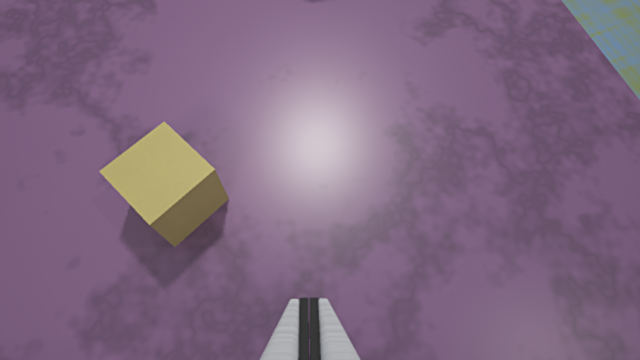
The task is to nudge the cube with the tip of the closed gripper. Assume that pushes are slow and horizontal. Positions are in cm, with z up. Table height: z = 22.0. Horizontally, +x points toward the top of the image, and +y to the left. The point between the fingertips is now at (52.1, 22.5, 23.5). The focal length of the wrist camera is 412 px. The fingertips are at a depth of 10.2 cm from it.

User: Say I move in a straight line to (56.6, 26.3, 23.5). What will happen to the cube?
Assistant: It slides, and turns counterclockwise by about 35° (seen from above).

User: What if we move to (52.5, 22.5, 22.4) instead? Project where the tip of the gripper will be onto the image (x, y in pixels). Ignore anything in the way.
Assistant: (307, 314)

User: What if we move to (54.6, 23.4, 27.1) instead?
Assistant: (260, 174)

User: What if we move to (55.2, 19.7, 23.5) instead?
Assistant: (409, 211)
